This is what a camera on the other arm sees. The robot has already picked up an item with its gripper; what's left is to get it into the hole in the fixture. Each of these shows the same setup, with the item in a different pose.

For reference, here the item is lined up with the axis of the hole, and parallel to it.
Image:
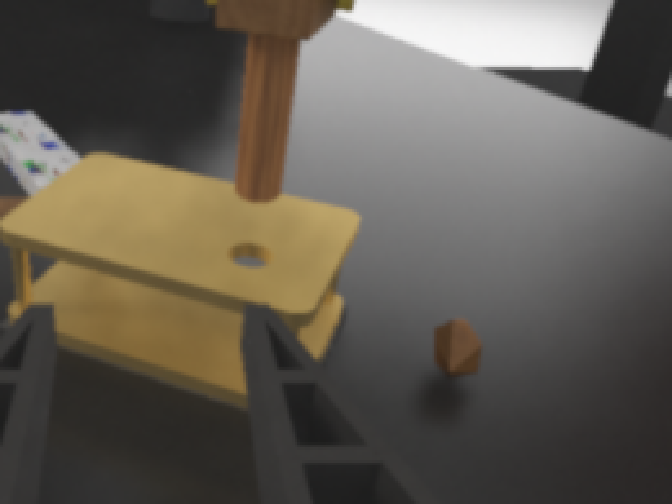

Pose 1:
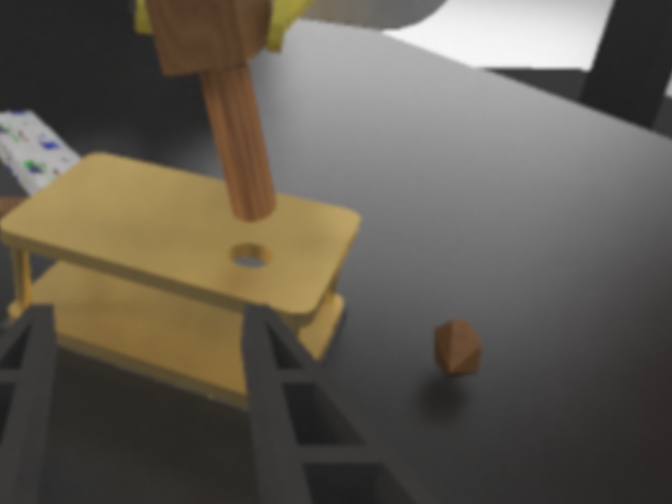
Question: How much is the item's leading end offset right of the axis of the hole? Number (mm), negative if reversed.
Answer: 0.2
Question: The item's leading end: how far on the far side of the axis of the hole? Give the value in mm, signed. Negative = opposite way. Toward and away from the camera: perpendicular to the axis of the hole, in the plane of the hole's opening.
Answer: 4.9

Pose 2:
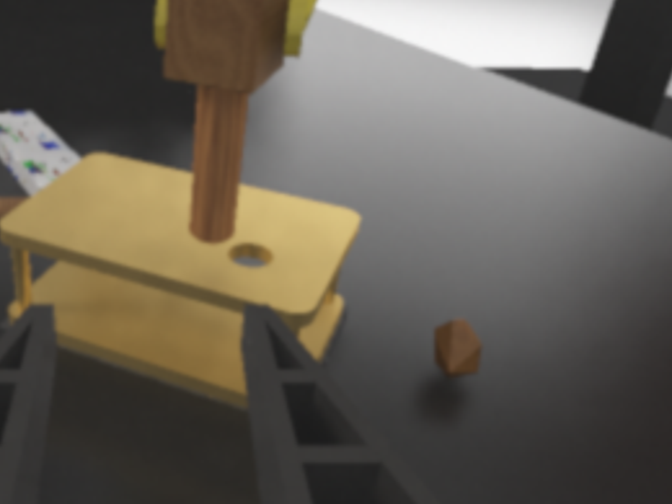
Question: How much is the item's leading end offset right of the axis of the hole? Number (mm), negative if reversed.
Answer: -11.4
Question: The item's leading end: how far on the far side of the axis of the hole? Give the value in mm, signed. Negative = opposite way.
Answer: -4.3

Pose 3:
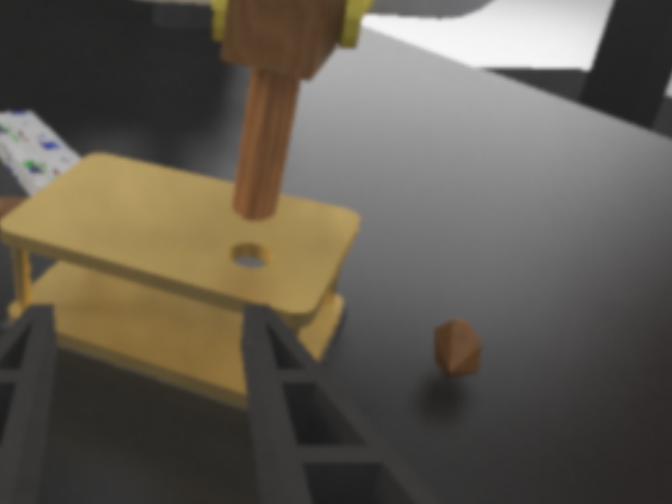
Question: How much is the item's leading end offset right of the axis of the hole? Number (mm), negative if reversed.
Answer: -0.5
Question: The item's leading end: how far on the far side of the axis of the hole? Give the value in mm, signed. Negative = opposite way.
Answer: 4.4

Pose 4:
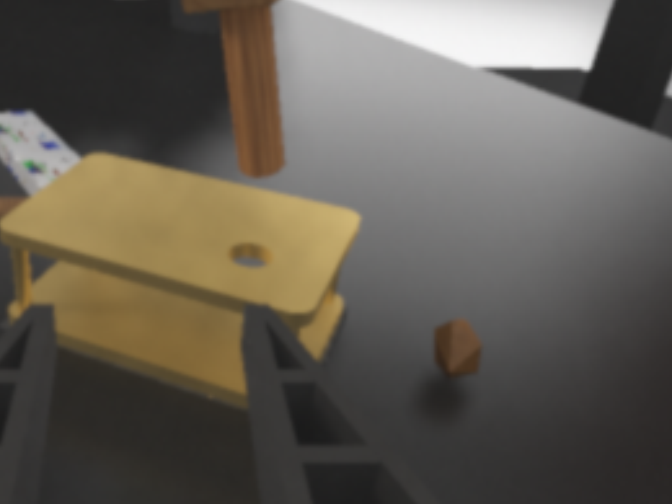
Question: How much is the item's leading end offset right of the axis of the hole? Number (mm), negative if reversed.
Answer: 0.6
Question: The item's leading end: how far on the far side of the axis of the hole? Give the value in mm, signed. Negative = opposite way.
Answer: 5.6

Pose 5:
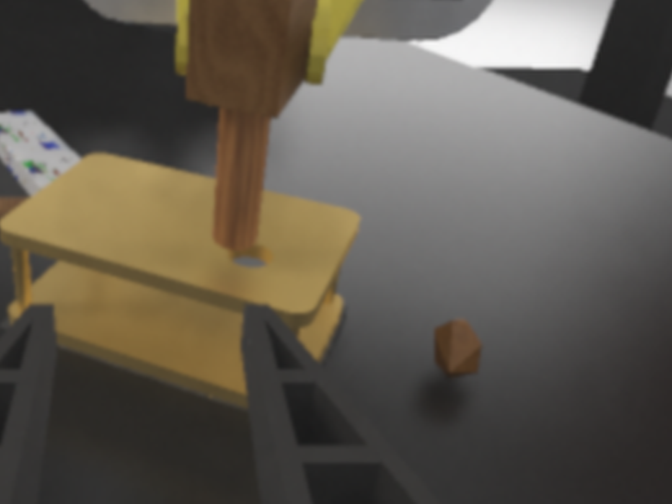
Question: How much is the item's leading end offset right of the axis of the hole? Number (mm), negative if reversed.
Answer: -4.9
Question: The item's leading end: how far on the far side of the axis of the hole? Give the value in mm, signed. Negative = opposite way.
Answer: -3.0

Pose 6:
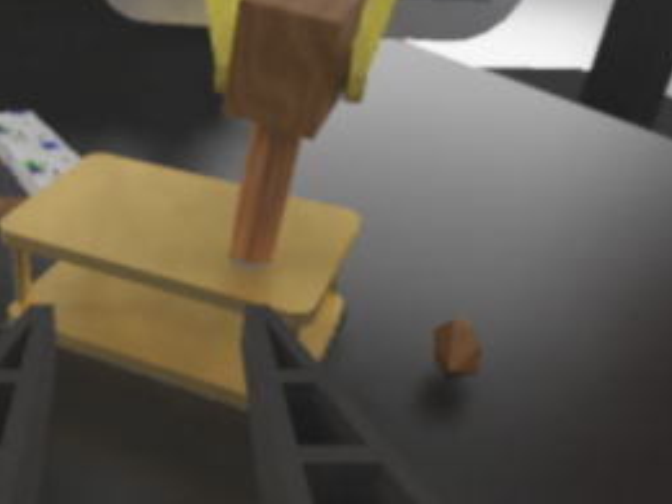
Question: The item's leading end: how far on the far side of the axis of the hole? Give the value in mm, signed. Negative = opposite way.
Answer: -3.3

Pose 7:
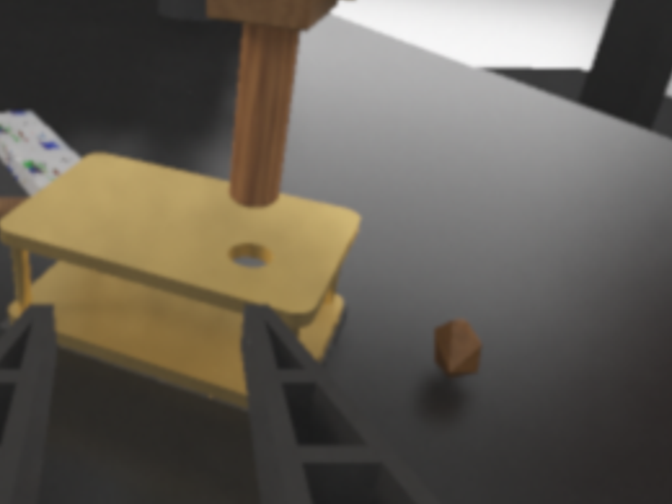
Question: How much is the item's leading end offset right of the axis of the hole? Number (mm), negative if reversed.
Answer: -0.9
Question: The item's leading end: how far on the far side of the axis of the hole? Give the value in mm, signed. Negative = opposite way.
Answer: -13.6
